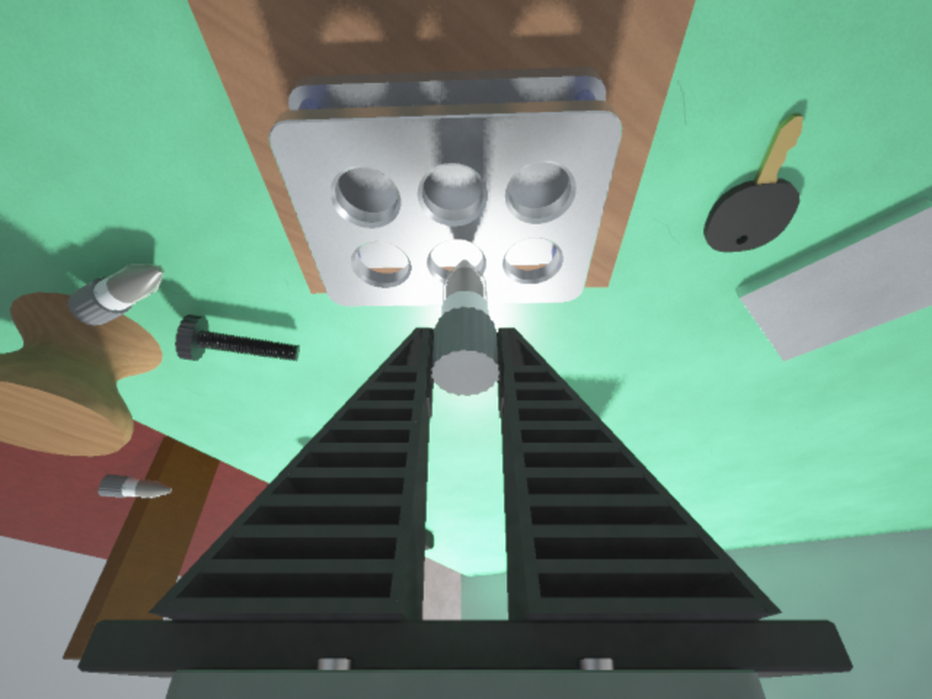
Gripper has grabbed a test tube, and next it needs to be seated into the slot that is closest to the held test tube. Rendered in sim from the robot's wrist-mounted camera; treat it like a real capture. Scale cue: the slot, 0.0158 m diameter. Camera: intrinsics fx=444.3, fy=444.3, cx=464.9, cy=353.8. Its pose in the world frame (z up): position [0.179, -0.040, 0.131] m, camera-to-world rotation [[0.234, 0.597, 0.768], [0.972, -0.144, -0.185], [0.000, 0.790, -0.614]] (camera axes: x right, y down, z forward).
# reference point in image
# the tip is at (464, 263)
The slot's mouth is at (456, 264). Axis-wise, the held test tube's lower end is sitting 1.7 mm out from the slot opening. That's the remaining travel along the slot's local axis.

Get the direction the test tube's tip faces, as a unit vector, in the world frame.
[0.12, -0.03, -0.99]
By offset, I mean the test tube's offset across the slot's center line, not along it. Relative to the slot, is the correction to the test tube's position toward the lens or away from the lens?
Away from the lens
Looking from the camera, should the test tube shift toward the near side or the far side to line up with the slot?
Far side
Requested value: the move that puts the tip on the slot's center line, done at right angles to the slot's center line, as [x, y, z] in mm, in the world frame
[1.2, -2.7, 0.0]
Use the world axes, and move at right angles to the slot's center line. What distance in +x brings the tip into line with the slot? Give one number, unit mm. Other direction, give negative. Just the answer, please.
+1
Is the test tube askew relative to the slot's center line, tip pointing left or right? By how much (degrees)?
0°
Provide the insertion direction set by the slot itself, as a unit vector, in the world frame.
[0.00, 0.00, -1.00]
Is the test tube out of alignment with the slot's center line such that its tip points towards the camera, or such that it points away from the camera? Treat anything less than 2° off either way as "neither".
away
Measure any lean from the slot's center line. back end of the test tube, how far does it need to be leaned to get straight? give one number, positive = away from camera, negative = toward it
+7°
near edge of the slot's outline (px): (456, 242)
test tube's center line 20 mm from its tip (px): (465, 307)
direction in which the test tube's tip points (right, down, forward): [-0.01, -0.71, 0.71]
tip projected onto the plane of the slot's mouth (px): (464, 259)
